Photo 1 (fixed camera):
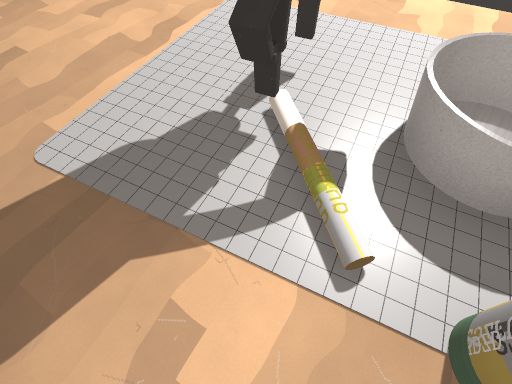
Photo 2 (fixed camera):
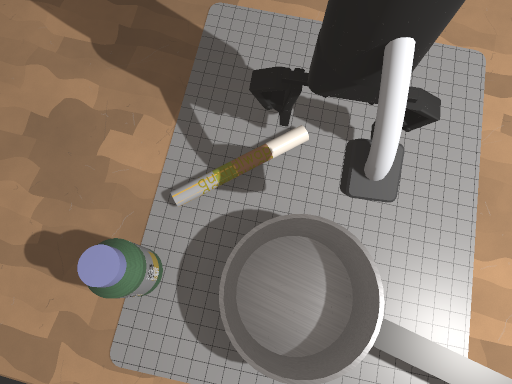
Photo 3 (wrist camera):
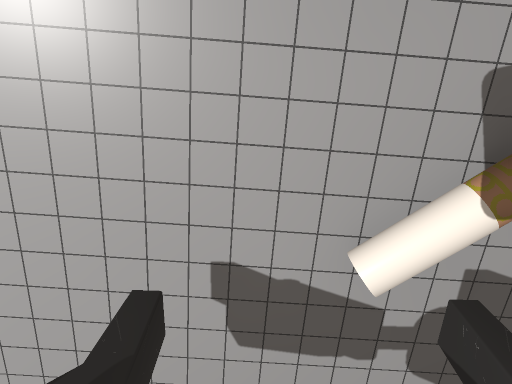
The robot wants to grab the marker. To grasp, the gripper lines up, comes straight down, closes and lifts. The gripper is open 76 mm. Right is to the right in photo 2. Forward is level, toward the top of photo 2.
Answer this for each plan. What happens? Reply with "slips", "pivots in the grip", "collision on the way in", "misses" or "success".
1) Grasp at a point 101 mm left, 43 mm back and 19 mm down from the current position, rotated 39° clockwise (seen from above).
collision on the way in
